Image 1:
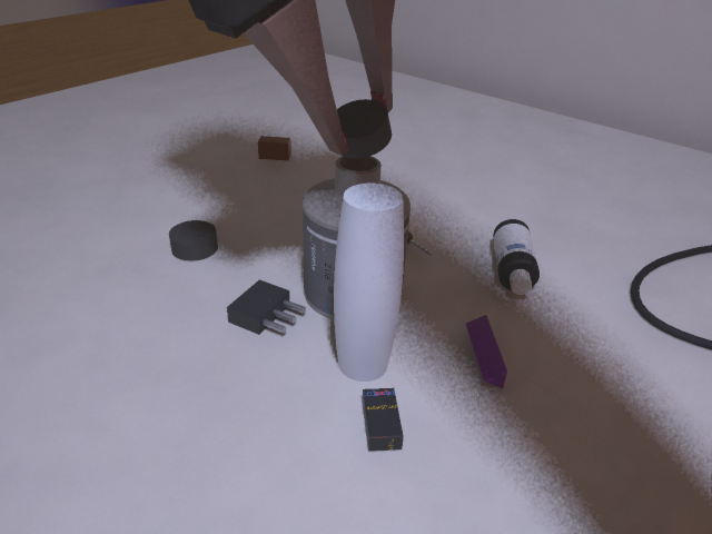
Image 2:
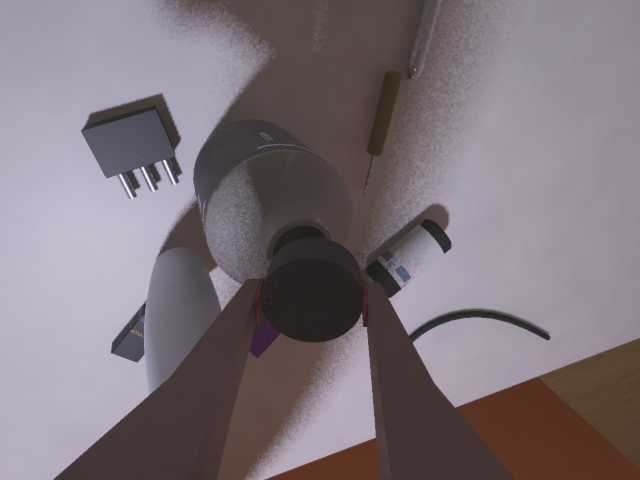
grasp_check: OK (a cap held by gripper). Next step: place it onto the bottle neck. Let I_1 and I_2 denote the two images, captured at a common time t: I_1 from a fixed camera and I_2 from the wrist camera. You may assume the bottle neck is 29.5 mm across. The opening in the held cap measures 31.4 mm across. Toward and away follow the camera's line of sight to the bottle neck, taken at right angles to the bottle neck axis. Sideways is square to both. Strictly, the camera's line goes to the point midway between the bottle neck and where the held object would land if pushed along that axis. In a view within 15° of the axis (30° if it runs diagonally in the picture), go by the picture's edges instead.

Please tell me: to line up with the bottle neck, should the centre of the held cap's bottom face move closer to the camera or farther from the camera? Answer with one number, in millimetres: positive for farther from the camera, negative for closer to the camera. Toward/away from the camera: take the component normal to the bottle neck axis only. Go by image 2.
-2.7

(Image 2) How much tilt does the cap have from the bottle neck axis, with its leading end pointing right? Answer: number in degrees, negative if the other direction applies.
19

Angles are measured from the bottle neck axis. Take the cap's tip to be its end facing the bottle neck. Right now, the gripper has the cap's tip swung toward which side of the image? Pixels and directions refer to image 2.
Right
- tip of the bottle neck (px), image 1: [358, 162]
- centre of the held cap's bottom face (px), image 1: [363, 138]
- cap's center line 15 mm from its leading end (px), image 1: [358, 119]
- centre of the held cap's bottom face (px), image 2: [314, 278]
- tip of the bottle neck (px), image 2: [301, 251]
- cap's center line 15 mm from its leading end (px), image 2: [312, 301]
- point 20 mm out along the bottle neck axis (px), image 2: [316, 275]
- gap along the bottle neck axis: 17.2 mm
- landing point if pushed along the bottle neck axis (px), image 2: [301, 258]
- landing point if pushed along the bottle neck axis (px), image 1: [361, 164]

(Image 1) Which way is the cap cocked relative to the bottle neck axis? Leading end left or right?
right

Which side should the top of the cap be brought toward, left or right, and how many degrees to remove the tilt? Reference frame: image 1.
Right, 14°
